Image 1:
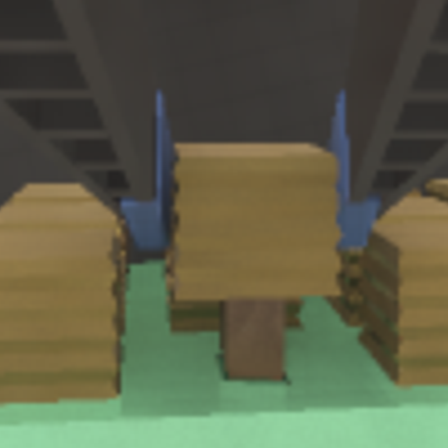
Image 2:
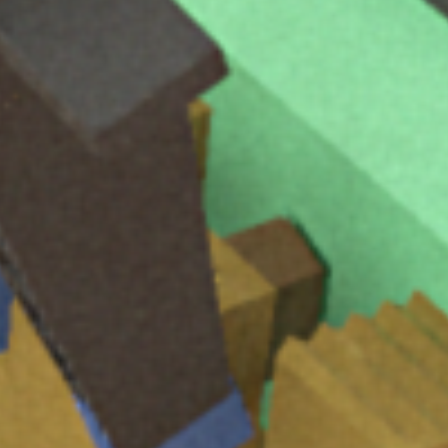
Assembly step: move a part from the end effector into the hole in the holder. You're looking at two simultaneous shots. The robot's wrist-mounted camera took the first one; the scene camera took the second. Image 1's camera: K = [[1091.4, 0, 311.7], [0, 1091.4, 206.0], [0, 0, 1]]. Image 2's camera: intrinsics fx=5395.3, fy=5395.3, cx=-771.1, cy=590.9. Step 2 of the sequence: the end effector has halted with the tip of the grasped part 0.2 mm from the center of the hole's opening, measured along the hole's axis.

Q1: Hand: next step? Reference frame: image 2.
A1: It's lined up and straight, so push it straight in.
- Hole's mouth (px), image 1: [250, 365]
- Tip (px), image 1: [249, 364]
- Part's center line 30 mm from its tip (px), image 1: [248, 181]
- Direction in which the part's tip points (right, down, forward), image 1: [0.00, 0.99, 0.12]
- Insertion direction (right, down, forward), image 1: [0.00, 0.99, 0.12]
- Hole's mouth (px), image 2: [300, 296]
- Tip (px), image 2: [299, 298]
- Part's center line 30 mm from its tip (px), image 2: [98, 375]
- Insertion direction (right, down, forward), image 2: [0.88, -0.33, 0.33]
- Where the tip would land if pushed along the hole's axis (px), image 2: [300, 298]
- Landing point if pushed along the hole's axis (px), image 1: [249, 365]
